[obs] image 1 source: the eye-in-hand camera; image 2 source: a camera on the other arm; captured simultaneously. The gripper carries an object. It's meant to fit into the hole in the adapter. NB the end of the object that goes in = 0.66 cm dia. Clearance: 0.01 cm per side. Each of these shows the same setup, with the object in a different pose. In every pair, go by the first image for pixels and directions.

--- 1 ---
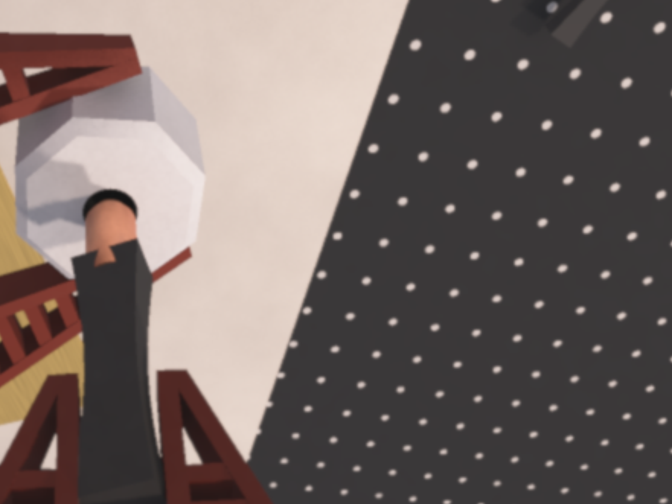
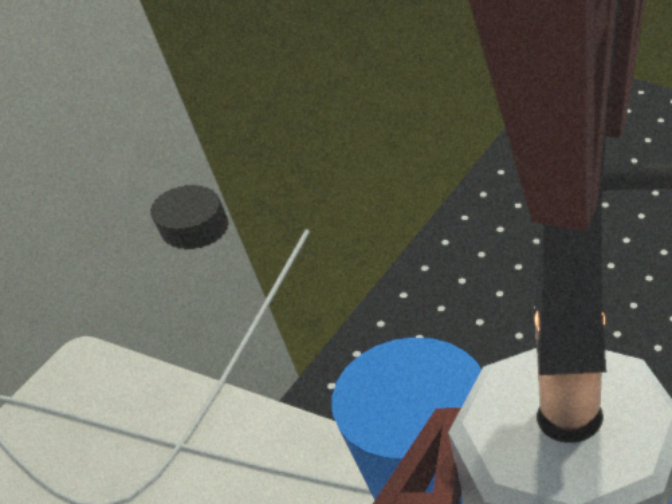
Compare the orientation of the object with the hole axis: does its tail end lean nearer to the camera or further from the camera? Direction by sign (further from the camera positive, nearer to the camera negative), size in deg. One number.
0

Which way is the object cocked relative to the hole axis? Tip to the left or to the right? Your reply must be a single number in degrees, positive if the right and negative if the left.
0

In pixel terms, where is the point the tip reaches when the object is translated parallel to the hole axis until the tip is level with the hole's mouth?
[110, 212]

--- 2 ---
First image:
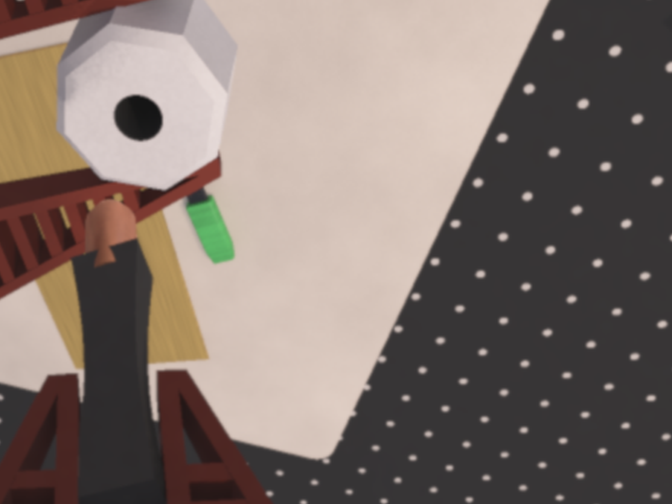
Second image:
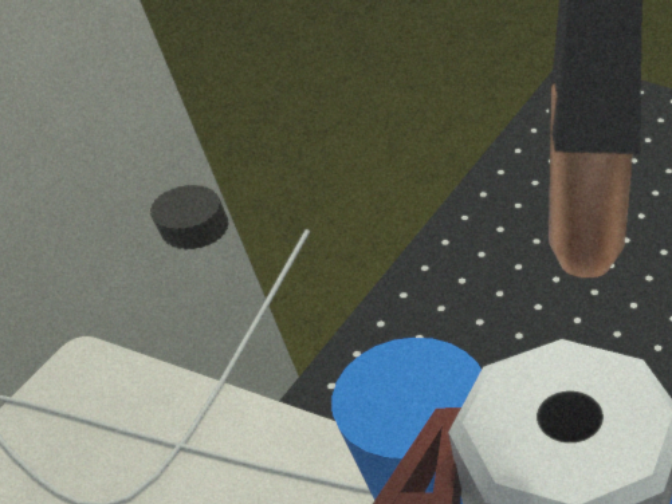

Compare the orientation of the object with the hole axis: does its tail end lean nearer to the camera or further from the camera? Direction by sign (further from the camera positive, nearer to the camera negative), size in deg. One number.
-5

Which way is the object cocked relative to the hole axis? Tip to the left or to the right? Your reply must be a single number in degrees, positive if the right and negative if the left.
-12

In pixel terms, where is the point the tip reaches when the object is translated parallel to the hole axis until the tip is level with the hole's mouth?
[138, 127]
